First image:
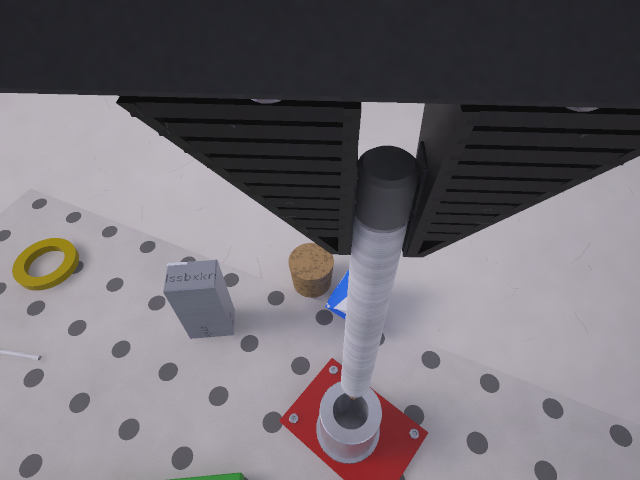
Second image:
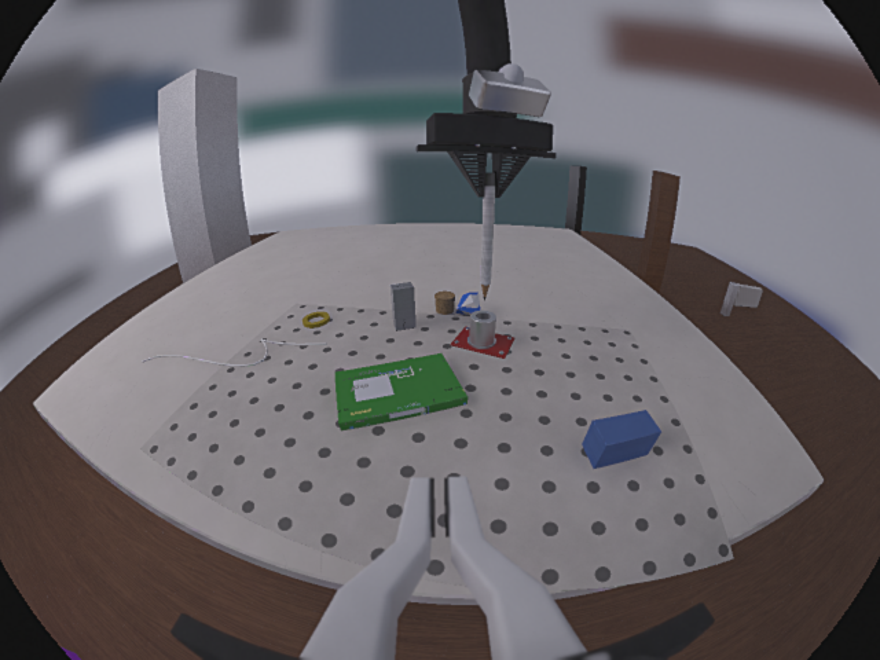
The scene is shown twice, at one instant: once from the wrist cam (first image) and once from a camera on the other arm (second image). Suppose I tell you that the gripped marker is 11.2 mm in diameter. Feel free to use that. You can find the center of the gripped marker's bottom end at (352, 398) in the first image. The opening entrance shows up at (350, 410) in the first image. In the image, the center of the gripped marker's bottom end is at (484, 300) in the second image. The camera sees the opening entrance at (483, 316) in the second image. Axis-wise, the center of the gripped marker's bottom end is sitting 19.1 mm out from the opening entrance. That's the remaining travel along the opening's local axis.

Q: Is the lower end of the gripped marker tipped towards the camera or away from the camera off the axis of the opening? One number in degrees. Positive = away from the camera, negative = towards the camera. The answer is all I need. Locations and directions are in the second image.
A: 0
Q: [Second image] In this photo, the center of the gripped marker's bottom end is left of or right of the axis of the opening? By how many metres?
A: 0.000 m
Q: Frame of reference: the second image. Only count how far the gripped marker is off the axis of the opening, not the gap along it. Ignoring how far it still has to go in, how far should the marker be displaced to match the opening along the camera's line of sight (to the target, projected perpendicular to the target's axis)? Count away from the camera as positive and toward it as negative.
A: +1 mm
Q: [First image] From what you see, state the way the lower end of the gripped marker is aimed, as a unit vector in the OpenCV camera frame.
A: [0.00, 0.61, 0.79]
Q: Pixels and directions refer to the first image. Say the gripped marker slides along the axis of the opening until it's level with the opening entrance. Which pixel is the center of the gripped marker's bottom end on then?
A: (350, 412)
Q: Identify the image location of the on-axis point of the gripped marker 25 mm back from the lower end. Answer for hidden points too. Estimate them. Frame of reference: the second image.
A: (485, 278)
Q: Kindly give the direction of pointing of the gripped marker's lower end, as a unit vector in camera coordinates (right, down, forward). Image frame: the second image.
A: [0.01, 0.88, 0.48]
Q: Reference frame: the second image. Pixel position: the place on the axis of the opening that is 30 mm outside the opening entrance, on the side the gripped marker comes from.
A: (484, 290)
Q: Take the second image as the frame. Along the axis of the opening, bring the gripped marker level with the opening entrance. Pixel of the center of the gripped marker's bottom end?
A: (483, 316)
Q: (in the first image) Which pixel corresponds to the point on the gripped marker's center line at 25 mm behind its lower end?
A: (356, 377)
